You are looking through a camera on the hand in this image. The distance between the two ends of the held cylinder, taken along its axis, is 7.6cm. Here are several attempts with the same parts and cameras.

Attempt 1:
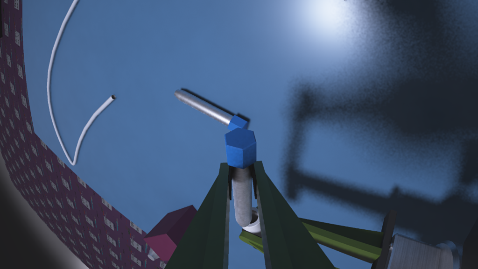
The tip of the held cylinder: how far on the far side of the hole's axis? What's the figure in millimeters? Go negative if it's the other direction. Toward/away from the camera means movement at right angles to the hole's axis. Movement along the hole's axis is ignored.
-3
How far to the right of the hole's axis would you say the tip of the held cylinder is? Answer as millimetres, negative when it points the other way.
-6
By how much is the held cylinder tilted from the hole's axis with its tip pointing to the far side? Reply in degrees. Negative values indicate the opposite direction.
5
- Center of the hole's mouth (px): (250, 216)
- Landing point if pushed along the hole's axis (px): (244, 223)

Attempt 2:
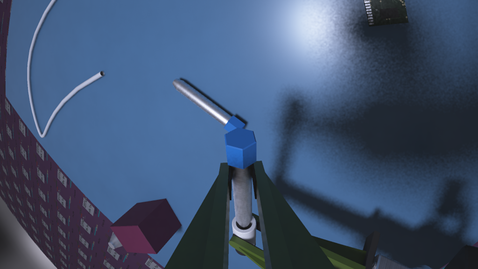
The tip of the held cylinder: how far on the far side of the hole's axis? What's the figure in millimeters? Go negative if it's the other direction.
0
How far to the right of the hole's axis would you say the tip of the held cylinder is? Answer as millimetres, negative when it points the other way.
0
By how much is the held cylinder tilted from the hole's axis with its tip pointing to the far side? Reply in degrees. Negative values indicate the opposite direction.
0
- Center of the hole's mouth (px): (244, 222)
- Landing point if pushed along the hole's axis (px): (244, 222)
